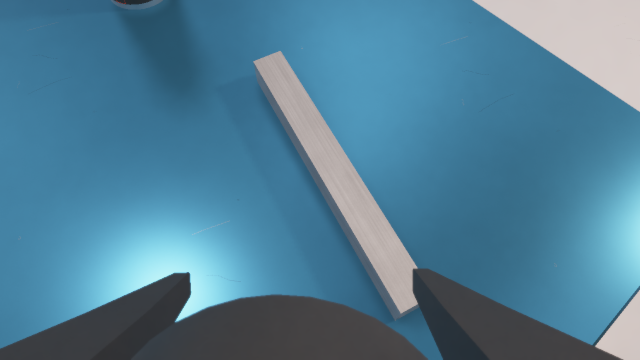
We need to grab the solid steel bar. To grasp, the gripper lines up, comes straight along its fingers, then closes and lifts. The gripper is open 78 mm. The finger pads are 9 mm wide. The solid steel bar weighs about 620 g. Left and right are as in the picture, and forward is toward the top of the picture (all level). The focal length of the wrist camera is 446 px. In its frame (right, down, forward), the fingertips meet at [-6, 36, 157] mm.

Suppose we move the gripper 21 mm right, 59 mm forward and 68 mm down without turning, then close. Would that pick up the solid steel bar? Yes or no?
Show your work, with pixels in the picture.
Open fingertips: [276, 206] and [418, 204]
Their height above the table: 29 mm
Way in: clear.
Between the pads: nothing. They close 6 mm short of it.
Answer: No

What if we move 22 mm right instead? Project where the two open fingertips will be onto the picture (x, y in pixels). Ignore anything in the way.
[253, 283] and [475, 279]

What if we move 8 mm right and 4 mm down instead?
[215, 285] and [432, 282]

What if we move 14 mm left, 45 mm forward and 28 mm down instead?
[189, 200] and [360, 197]
